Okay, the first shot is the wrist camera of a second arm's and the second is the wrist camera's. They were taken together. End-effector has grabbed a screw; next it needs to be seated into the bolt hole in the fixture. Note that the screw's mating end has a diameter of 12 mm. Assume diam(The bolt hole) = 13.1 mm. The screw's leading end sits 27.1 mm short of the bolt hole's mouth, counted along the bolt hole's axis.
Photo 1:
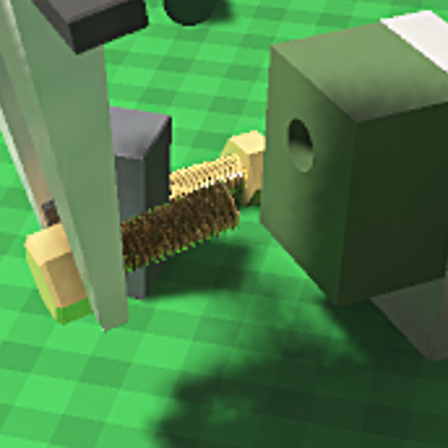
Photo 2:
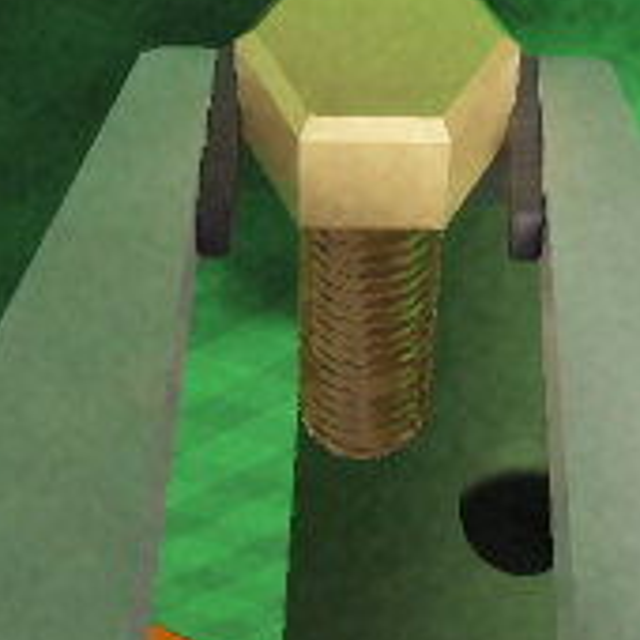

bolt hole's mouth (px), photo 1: (300, 145)
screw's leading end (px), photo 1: (229, 203)
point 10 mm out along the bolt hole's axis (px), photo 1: (263, 154)
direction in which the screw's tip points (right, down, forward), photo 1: [0.91, -0.40, 0.15]
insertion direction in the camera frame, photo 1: [0.92, -0.26, 0.28]
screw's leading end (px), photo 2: (363, 400)
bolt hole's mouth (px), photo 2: (523, 506)
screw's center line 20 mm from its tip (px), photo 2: (369, 259)
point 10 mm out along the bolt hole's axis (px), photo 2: (530, 469)
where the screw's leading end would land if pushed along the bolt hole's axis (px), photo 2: (361, 508)
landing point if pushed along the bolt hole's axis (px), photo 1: (333, 178)
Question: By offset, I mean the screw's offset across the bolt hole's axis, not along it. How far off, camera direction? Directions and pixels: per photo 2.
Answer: 1.9 mm too close to the camera.
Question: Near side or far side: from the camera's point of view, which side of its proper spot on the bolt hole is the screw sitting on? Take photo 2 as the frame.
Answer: Near side
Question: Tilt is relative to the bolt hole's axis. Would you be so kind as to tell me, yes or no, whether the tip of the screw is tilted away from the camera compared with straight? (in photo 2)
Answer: No
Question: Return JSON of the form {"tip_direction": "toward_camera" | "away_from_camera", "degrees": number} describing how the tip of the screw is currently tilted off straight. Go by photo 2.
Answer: {"tip_direction": "toward_camera", "degrees": 11}
